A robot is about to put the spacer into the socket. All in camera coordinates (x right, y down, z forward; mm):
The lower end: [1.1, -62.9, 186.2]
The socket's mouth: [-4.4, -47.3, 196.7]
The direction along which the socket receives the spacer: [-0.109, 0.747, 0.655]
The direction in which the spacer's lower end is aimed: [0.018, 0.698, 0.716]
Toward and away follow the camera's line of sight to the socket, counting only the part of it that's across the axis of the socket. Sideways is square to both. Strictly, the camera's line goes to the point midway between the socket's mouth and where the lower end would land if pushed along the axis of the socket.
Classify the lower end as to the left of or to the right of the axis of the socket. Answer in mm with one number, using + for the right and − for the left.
3
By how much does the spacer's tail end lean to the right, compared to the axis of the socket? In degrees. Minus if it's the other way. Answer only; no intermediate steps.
-7
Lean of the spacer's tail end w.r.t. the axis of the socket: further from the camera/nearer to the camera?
nearer
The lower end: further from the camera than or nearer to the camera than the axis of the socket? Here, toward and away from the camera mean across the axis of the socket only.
further
